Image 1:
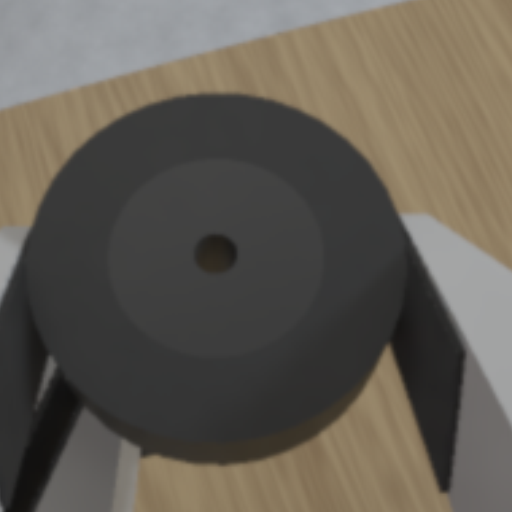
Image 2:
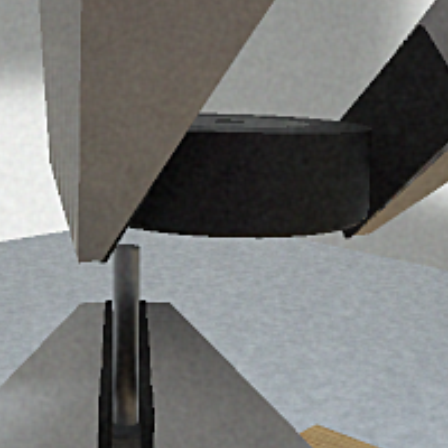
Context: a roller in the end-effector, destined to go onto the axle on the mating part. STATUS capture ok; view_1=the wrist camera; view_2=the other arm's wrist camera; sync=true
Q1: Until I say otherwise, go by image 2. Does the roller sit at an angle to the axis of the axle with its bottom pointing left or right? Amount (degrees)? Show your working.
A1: Bottom at (226, 209)
10 mm back along its center line: (228, 148)
If it were straight, that would be at (228, 148)
The difference has a component of 0.3 px left
At about 6.19 px/mm, that's 0.3 / 6.19 = 0.0 mm
Its upper end leans asin(0.0 / 10) = 0° that way
=> 0 deg

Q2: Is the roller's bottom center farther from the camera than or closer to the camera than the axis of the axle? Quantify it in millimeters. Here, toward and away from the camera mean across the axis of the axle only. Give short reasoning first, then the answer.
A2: Image 2: bottom at (226, 209), axle at (126, 247)
Image 1: bottom at (217, 297), axle at (94, 302)
Let g be the gap along the axis, d the offset away from image 2's camera, and s the offset to the right in image 2
s ≈ 15.9 mm
In image 2 it looks 6.3 mm out along the axis: 0.98 g + 0.22 d - 0.01 s = 6.3
In image 1 it looks 15.6 mm across the axis (right is positive): 0.76 d + 0.65 s = 15.6
Solving: g = 5.0 mm, d = 6.9 mm
=> 6.9 mm farther
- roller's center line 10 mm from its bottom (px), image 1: (216, 268)
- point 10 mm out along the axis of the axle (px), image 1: (84, 275)
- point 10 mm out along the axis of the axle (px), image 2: (127, 183)
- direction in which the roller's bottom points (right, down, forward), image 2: [0.00, 0.96, 0.28]
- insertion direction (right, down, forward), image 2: [-0.01, 0.96, 0.27]
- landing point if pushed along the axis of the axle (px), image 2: (225, 240)
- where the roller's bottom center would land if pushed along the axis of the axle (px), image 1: (218, 310)

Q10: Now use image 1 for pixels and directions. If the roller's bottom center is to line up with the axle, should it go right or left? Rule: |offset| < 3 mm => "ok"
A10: left
